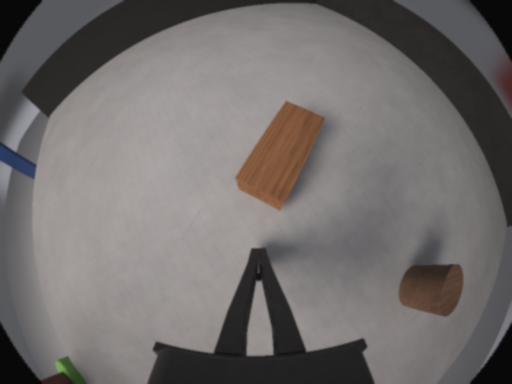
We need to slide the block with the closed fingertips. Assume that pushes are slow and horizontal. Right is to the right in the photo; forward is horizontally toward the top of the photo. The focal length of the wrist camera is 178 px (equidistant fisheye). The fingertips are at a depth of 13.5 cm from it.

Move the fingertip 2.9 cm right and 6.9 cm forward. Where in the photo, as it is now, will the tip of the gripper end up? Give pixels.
(291, 176)

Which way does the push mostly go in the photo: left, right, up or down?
up

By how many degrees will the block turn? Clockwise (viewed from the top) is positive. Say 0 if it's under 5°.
-16

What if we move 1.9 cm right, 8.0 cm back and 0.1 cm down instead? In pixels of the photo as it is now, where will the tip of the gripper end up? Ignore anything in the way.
(280, 343)

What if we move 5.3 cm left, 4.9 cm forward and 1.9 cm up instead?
(190, 191)
